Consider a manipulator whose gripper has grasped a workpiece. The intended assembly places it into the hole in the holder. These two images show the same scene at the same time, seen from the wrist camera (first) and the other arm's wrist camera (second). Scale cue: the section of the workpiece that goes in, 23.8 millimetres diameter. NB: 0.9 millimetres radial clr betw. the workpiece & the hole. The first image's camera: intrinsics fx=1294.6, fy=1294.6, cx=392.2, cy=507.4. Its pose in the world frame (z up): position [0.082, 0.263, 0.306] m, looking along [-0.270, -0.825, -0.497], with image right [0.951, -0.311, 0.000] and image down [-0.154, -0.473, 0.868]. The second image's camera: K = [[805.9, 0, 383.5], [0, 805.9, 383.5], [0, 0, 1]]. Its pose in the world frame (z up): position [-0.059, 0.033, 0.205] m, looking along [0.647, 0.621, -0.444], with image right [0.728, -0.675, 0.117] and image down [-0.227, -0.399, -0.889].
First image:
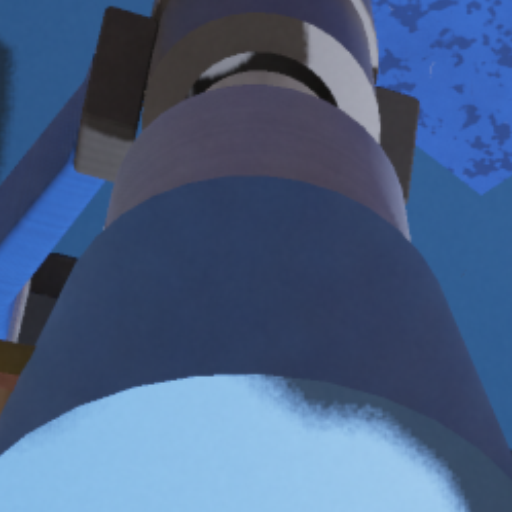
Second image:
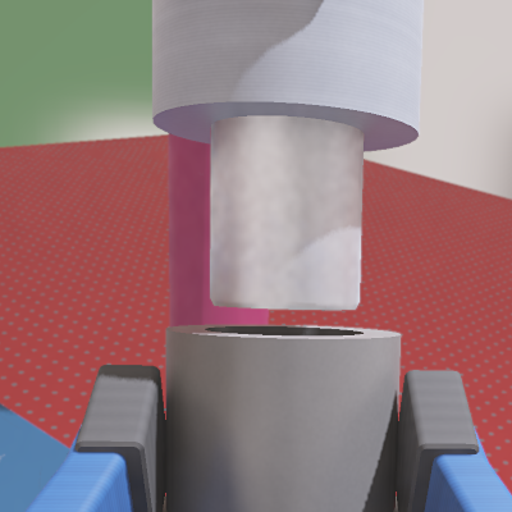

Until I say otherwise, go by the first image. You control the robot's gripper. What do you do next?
It's lined up and straight, so slide it straight in.
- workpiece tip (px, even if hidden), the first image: (261, 142)
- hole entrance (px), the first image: (261, 131)
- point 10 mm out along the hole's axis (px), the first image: (261, 159)
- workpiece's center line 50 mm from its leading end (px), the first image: (257, 313)
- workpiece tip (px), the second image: (285, 307)
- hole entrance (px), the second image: (285, 330)
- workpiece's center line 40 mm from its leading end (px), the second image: (289, 48)
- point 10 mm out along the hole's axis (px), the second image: (286, 268)
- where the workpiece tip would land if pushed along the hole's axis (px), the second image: (285, 330)
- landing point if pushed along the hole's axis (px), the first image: (261, 132)
